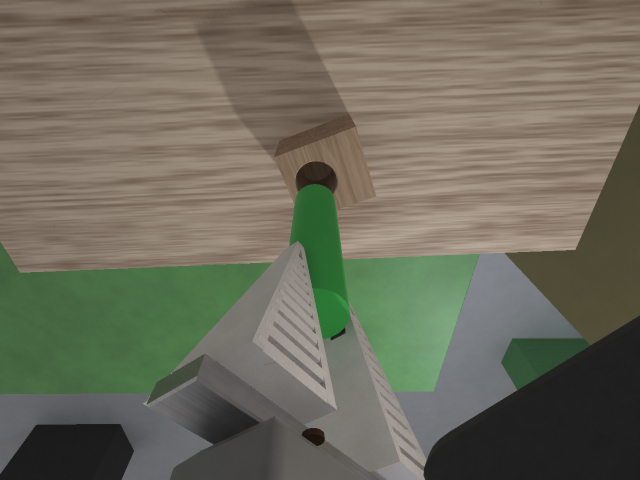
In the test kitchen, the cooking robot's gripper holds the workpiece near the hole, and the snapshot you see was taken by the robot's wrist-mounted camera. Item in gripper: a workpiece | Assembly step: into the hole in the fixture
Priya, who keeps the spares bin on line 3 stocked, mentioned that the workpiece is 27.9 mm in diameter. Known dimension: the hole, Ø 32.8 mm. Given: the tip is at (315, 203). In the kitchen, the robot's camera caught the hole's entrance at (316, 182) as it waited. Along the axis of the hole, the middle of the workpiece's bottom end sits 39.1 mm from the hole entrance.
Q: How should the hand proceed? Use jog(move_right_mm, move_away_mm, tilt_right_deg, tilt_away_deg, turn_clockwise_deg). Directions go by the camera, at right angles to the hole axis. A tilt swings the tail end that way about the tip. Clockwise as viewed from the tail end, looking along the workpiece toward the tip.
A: jog(1.2, -1.0, 0, 0, 0)
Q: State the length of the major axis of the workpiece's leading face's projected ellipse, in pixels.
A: 41 px
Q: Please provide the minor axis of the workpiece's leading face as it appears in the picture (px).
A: 37 px
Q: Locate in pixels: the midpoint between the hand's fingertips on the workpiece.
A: (317, 272)
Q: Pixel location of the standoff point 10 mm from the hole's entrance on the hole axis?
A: (316, 186)
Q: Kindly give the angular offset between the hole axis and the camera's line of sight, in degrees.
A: 20°
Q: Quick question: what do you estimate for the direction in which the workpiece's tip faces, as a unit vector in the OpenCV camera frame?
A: [-0.02, -0.53, 0.85]
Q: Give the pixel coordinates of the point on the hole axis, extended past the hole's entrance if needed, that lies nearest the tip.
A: (316, 202)
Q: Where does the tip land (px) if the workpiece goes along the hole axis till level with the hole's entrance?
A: (314, 183)
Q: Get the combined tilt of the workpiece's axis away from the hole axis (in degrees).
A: 1°
